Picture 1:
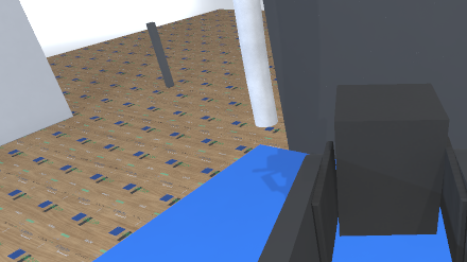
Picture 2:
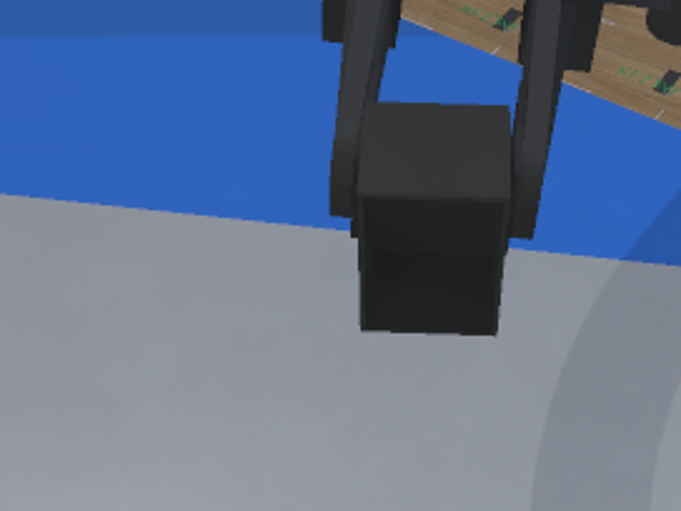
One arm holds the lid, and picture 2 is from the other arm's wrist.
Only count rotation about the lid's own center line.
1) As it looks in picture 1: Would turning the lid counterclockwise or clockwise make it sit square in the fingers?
counterclockwise
